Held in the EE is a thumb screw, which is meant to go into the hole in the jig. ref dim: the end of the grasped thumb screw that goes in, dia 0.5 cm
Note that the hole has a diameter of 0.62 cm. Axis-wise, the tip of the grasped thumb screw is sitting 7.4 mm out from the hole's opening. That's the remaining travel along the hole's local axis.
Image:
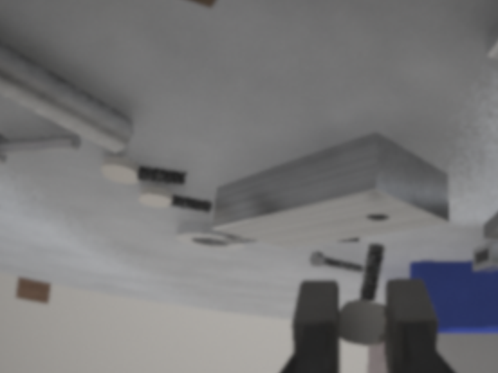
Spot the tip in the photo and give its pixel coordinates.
[377, 245]
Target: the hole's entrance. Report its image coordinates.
[377, 217]
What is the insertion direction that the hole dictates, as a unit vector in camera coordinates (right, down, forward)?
[0.04, -0.96, 0.29]
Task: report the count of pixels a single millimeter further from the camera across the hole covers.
1.0
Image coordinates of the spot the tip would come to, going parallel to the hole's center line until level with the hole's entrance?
[377, 219]
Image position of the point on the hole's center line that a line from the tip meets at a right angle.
[377, 244]
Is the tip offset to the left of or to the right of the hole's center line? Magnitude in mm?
0.0 mm
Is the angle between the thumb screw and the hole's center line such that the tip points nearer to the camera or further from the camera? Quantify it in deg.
0°
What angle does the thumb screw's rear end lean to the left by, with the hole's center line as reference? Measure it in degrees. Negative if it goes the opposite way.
9
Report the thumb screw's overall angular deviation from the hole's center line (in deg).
9°
